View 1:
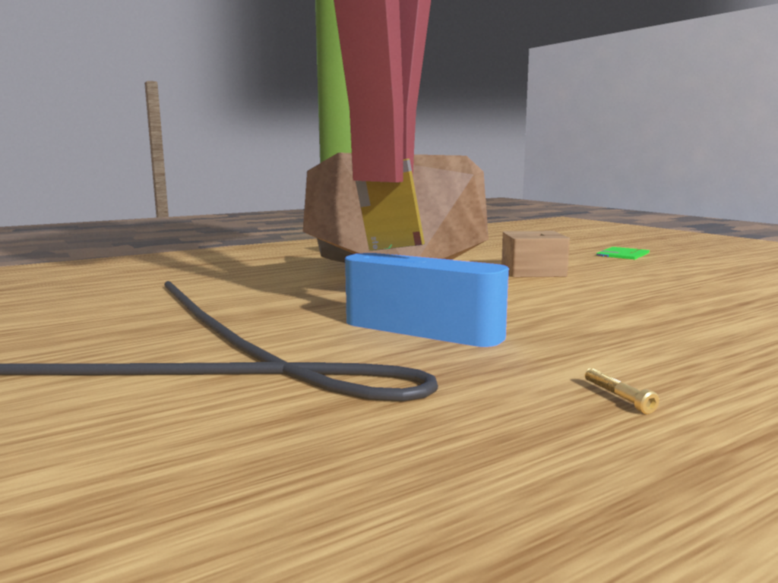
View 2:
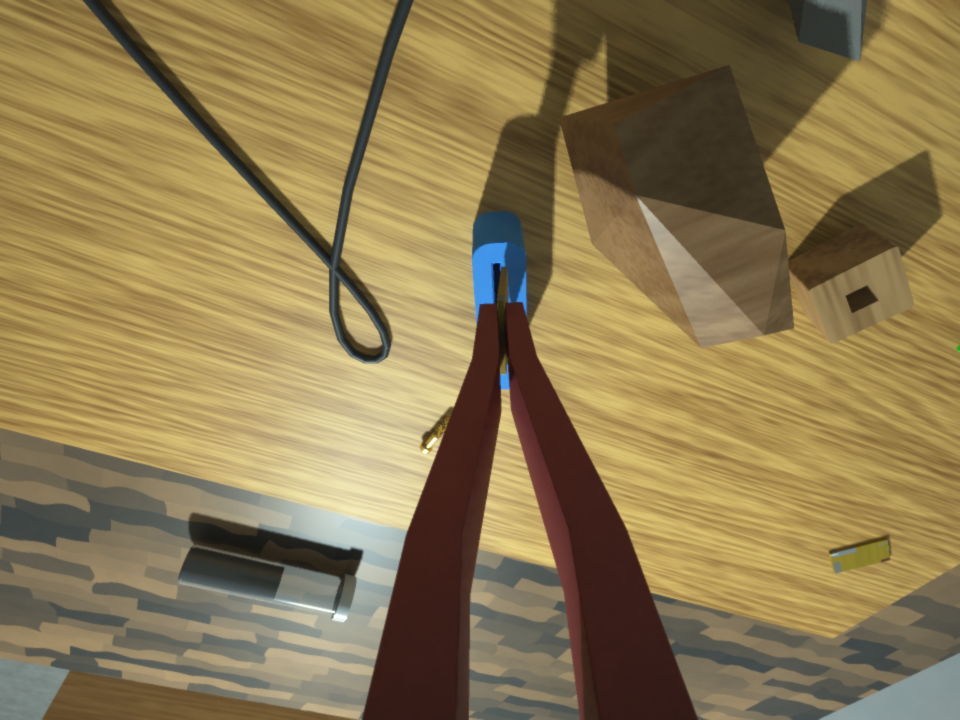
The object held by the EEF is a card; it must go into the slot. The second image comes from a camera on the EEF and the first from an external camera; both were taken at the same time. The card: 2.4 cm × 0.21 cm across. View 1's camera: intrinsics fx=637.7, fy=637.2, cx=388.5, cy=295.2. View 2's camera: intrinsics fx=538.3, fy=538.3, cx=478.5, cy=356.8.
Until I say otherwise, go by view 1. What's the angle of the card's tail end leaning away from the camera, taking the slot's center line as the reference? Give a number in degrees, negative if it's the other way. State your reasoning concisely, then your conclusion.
If it were straight, the card would be seen about 81° from end-on
It's seen about 83° from end-on
Its tail end leans 83 - 81 = 2° farther from the camera, so its leading end points closer to the camera
Answer: 2

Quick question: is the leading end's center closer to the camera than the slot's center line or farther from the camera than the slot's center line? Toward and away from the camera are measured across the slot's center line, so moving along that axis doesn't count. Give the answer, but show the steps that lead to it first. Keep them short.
View 1: leading end at (396, 247), slot at (394, 259)
View 2: leading end at (505, 299), slot at (497, 295)
Let g be the gap along the axis, d the offset away from view 1's camera, and s the offset to the right in view 1
s ≈ 0.8 mm
In view 1 it looks 4.6 mm out along the axis: 0.98 g + 0.17 d = 4.6
In view 2 it looks 2.5 mm across the axis (right is positive): 0.87 d + 0.49 s = 2.5
Solving: g = 4.3 mm, d = 2.4 mm
Answer: farther

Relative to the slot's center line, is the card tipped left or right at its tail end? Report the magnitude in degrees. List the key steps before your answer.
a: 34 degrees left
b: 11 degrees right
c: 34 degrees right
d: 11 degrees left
Leading end at (396, 247)
20 mm back along its center line: (386, 196)
If it were straight, that would be at (396, 195)
The difference has a component of 9.8 px left
At about 2.65 px/mm, that's 9.8 / 2.65 = 3.7 mm
Its tail end leans asin(3.7 / 20) = 11° that way, so its leading end points right
Answer: d

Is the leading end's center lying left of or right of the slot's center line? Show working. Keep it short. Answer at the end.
Leading end at (396, 247), slot at (394, 259)
Gap along the axis ≈ 4.2 mm
Pushed straight in, it lands at (396, 258)
Its miss has a component of 2.1 px right
Scale that way ≈ 2.61 px/mm
Offset = 2.1 / 2.61 = 0.8 mm
Answer: right
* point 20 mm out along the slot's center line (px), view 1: (394, 206)
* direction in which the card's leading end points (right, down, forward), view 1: [0.19, 0.96, 0.19]
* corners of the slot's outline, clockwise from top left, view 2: (492, 264), (500, 263), (502, 323), (495, 324)
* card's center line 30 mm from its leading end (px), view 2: (502, 336)
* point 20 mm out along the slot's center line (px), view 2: (499, 326)
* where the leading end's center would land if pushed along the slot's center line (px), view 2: (505, 293)
